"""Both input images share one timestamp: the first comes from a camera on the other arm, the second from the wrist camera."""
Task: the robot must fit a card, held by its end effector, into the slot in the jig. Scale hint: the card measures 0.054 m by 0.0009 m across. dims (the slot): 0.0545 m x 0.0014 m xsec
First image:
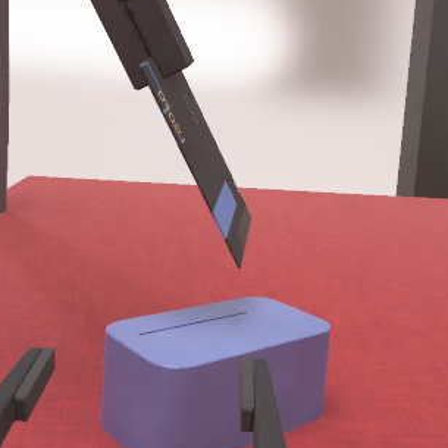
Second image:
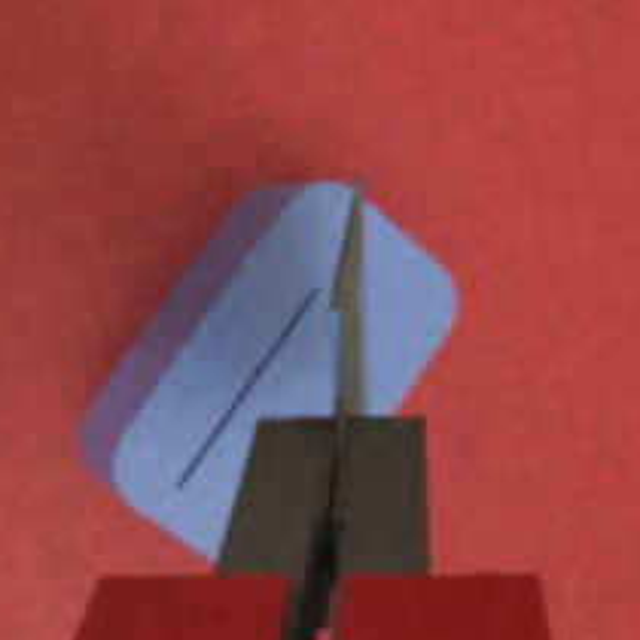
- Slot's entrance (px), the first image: (196, 322)
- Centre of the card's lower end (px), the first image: (245, 241)
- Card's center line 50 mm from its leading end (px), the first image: (195, 136)
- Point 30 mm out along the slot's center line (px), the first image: (201, 250)
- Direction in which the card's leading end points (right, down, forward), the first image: [0.41, 0.88, 0.24]
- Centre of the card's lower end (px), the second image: (363, 300)
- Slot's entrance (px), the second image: (248, 387)
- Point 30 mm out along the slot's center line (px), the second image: (298, 405)
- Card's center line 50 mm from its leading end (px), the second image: (352, 391)
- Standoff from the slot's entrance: 31 mm
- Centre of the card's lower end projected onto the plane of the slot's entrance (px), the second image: (304, 292)
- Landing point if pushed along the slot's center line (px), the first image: (240, 311)
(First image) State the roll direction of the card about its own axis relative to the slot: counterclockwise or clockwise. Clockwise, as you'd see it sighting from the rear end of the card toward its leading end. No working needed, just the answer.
Counterclockwise
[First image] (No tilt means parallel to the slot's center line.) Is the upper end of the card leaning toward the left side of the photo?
Yes
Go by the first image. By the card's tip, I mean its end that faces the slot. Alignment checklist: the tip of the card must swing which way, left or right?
left
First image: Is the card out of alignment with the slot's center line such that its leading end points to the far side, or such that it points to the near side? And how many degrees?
Far side, 9°
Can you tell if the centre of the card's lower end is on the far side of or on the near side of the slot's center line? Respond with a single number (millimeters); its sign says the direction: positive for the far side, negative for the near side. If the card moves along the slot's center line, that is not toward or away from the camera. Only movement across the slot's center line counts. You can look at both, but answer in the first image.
17
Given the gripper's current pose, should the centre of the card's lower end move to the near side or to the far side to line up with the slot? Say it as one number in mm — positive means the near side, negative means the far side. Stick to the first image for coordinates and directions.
17
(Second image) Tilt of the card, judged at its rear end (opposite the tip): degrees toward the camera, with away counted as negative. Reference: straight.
23°
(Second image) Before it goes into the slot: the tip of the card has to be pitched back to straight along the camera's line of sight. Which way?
Toward the lens
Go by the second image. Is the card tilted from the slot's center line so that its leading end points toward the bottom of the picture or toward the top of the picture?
Up
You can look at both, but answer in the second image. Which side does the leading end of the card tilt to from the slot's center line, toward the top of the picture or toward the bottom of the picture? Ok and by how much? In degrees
Up, 20°
